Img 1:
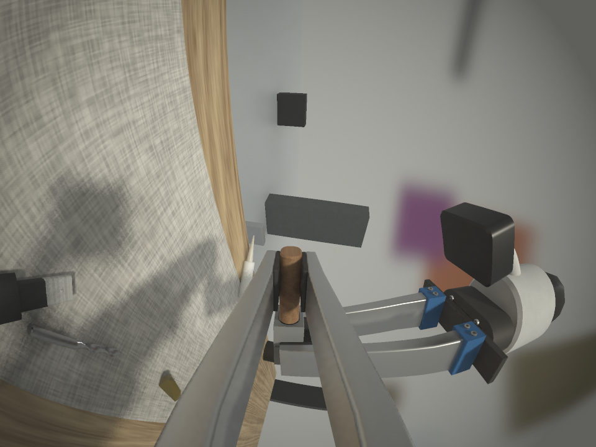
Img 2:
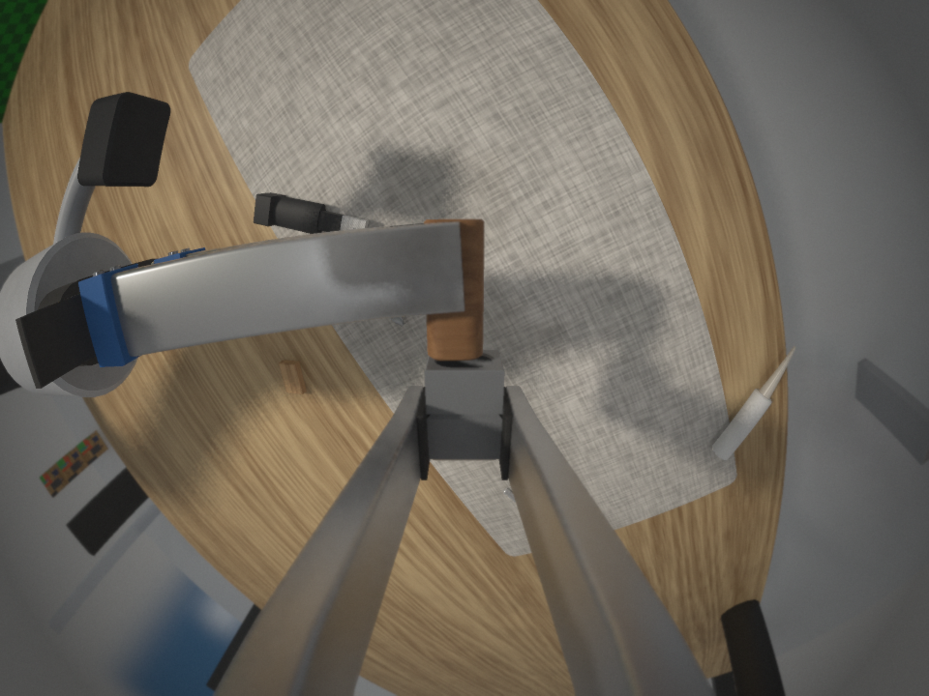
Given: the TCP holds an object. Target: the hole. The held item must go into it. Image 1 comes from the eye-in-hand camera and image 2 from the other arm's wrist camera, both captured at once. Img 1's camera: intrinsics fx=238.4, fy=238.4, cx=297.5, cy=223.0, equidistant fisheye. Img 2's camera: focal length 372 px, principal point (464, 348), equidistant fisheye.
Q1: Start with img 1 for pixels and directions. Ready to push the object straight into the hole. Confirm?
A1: Not yet. Move the object 2.8 mm further from the camera. Then push it straight in.

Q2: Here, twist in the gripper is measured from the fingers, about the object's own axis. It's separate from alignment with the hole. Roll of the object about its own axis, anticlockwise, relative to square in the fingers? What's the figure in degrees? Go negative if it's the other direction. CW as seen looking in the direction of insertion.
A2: 0.0
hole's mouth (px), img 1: (289, 315)
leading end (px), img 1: (289, 316)
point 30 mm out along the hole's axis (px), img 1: (290, 268)
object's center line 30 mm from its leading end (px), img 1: (290, 268)
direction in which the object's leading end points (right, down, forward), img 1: [-0.04, 0.97, 0.24]
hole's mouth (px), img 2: (464, 359)
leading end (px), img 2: (455, 354)
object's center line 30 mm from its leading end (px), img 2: (454, 253)
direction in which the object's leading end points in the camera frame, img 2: [0.00, 0.94, 0.35]
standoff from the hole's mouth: 1.5 mm
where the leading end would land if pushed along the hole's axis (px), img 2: (455, 359)
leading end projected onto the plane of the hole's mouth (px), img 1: (289, 318)

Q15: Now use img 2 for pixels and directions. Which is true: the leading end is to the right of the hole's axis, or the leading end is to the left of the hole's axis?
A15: left
